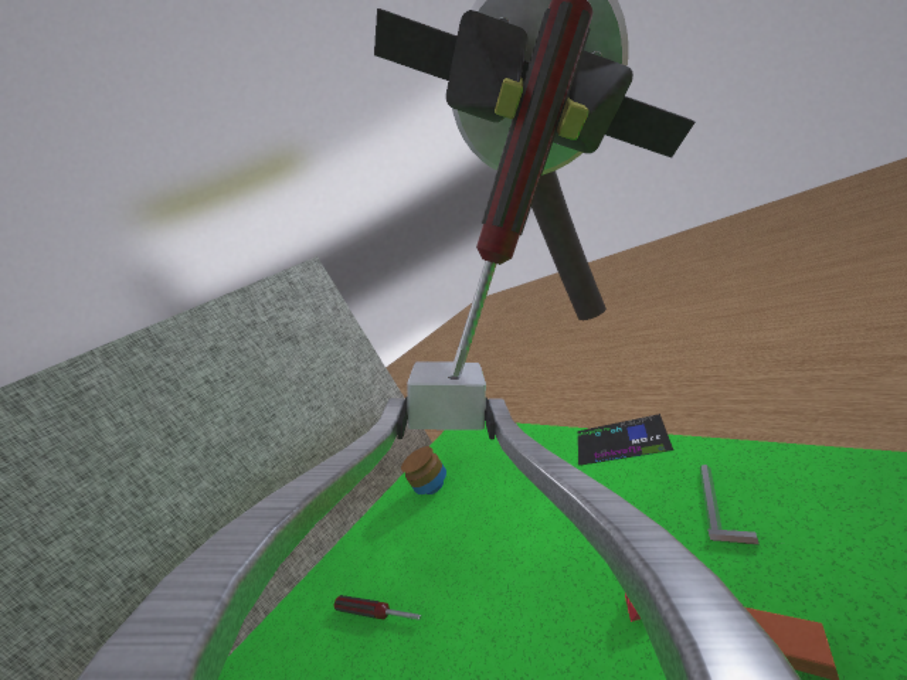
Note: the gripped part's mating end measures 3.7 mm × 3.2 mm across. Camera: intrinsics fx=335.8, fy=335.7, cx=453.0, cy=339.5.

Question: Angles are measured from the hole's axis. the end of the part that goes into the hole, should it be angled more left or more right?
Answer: right
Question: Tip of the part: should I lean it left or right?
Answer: Right.
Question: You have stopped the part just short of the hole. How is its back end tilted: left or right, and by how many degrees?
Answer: Right, 16°
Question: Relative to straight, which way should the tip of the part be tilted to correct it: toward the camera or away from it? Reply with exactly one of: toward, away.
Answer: toward
